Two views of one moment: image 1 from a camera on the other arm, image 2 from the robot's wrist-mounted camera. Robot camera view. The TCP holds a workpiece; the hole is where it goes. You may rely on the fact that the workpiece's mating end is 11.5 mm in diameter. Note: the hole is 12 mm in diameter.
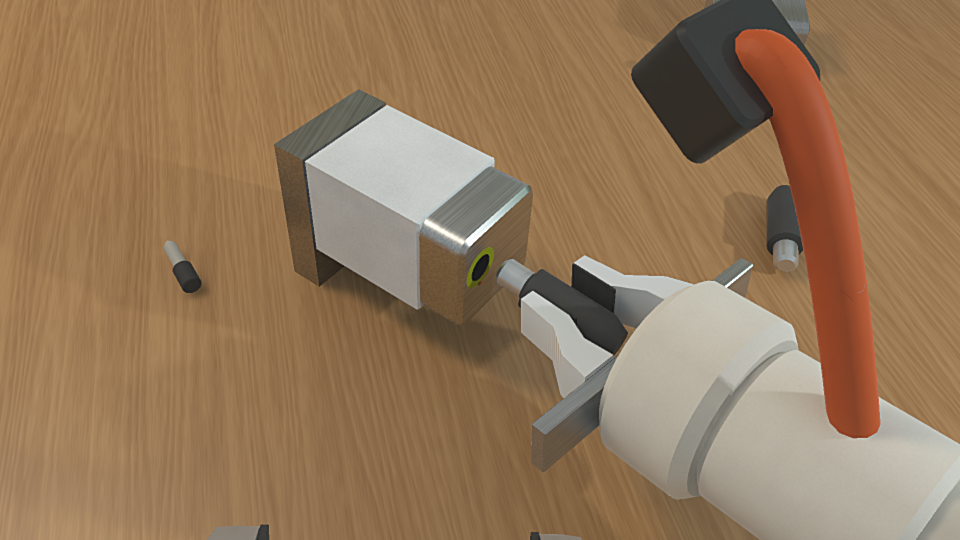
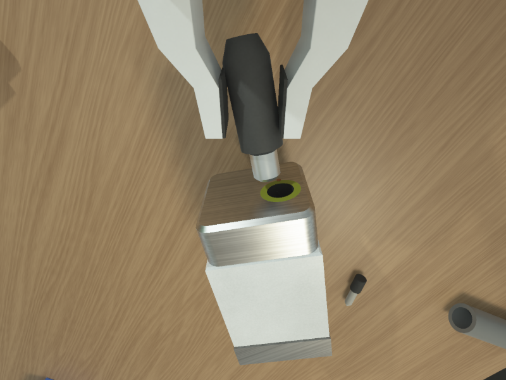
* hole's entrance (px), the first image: (480, 267)
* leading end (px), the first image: (501, 269)
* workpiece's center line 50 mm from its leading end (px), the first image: (610, 338)
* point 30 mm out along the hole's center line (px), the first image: (544, 303)
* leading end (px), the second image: (267, 177)
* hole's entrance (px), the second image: (280, 190)
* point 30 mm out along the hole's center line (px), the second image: (269, 124)
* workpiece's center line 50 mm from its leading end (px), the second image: (244, 49)
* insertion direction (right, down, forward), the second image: [0.18, 0.84, 0.51]
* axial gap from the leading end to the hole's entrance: 7 mm
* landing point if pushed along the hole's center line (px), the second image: (270, 191)
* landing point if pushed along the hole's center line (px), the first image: (487, 261)
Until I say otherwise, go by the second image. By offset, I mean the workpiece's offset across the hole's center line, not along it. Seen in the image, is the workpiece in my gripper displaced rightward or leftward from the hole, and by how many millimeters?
Leftward, 4 mm
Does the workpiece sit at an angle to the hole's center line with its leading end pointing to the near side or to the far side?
near side
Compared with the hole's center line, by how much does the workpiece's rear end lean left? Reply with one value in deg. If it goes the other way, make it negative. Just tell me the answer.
0
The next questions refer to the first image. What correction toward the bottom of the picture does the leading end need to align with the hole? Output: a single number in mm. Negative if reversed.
4
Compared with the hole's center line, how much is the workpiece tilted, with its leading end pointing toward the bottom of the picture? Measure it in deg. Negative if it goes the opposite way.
-4
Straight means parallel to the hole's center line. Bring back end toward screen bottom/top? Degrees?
Toward screen top, 4°
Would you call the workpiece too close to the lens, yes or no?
No
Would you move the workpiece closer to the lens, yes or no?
Yes
